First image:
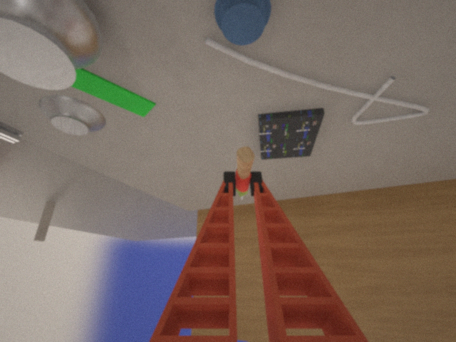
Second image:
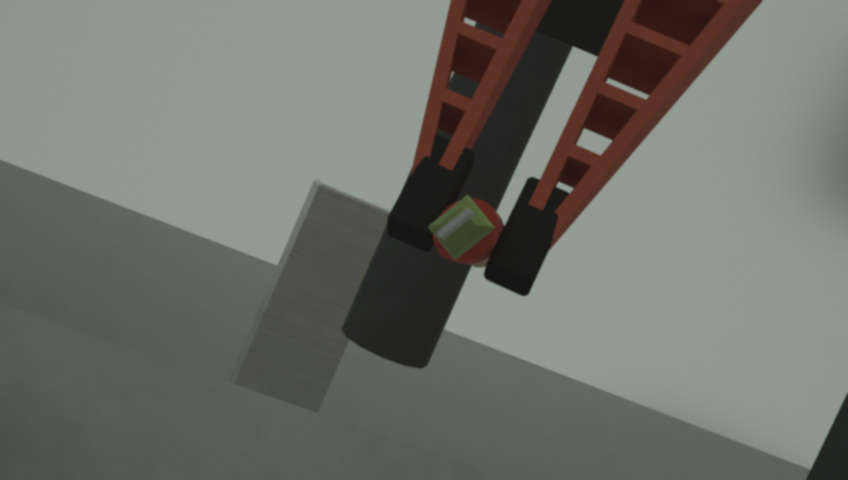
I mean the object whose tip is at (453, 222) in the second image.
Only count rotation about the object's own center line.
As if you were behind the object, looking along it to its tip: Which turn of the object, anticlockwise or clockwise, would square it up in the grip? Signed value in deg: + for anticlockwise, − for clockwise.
-27

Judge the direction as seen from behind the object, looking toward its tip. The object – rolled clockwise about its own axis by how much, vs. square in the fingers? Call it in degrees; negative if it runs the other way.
-27

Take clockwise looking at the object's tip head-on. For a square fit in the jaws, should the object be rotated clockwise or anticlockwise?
anticlockwise

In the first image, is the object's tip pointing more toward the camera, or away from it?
away
